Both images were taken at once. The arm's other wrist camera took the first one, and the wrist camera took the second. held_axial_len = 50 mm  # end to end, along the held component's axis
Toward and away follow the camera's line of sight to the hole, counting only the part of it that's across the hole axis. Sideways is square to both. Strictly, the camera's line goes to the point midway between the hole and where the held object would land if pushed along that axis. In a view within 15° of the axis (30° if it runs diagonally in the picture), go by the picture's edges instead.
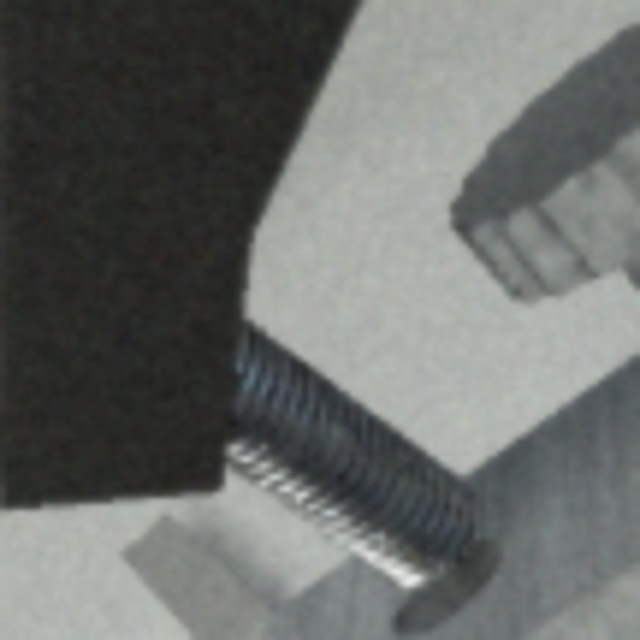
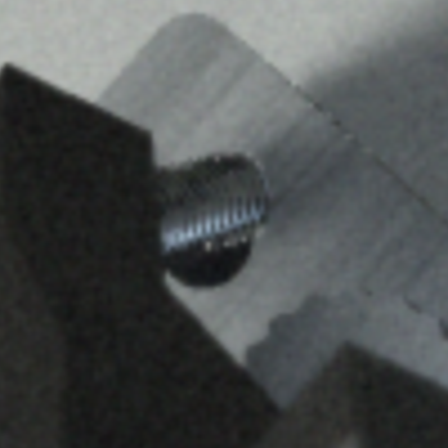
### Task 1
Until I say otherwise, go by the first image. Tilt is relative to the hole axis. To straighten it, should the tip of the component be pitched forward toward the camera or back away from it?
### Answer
The tip should be pitched forward toward the camera.
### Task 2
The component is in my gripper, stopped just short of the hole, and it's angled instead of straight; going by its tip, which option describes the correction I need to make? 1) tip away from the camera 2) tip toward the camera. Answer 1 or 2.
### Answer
2
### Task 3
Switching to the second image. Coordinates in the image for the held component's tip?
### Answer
(236, 195)
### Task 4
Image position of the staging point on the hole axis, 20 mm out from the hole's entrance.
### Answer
(129, 201)
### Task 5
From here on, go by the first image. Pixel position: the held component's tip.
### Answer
(431, 534)
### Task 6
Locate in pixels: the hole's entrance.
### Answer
(448, 588)
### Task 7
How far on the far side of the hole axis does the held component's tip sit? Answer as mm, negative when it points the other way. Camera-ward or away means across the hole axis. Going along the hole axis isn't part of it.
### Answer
4.6
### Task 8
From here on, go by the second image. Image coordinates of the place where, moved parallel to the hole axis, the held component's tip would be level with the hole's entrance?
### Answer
(241, 198)
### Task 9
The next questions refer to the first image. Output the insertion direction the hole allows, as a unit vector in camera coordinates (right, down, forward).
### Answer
[0.67, 0.67, 0.31]
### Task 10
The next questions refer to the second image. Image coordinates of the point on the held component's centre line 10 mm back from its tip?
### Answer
(167, 213)
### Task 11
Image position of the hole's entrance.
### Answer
(205, 240)
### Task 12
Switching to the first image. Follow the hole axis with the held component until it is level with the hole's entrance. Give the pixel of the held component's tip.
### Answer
(448, 553)
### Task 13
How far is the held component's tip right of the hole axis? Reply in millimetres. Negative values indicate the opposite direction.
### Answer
1.4
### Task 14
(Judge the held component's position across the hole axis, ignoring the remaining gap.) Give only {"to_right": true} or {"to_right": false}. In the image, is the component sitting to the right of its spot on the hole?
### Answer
{"to_right": true}
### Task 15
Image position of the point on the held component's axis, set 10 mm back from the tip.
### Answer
(334, 464)
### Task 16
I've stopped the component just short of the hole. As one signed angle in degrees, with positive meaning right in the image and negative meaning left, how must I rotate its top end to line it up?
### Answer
9°
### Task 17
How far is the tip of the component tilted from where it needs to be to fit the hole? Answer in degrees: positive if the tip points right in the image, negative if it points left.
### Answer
+9°
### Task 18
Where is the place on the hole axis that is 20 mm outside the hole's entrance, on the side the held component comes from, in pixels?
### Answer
(241, 353)
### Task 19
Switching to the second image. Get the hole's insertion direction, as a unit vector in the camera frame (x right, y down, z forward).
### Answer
[0.35, 0.12, 0.93]
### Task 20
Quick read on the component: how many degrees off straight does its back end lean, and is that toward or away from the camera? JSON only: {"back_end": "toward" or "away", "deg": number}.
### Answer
{"back_end": "away", "deg": 9}
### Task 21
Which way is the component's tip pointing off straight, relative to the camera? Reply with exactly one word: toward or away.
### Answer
toward
